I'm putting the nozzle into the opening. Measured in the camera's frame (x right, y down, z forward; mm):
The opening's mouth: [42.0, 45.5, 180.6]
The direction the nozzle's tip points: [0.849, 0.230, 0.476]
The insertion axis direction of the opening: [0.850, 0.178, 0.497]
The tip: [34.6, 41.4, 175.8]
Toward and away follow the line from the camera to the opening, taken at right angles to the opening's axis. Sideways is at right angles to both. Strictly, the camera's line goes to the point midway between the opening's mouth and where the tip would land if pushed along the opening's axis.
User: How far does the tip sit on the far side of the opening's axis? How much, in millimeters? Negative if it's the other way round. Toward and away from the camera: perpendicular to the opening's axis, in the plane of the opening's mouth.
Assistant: -1

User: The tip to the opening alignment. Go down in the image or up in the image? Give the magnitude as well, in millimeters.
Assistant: 2 mm down

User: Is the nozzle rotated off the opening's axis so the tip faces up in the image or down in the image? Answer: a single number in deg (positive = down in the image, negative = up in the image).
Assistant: 3
